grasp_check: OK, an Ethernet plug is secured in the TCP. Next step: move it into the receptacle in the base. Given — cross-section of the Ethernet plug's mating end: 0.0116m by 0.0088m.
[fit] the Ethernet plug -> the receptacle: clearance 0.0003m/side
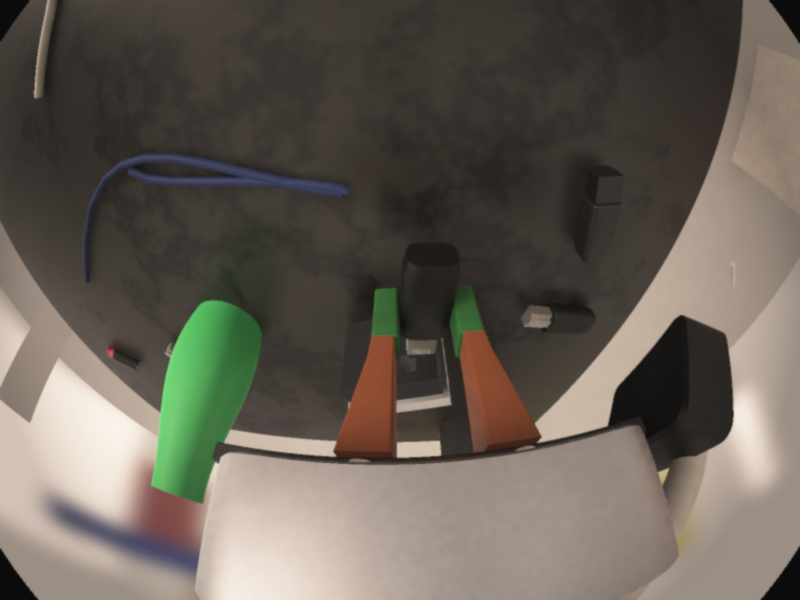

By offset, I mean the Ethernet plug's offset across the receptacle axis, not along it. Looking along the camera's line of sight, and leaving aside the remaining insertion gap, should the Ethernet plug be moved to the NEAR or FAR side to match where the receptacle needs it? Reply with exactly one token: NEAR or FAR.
FAR
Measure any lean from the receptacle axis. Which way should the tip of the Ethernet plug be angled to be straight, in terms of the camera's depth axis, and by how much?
Toward the camera, 6.1°
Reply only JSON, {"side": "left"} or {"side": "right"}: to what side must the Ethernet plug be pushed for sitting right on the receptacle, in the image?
{"side": "left"}
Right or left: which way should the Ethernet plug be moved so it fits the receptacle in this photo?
left
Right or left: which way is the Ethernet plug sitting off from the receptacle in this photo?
right
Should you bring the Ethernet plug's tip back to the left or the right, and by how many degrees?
The right, 15.6°
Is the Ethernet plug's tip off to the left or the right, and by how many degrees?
The left, 15.6°
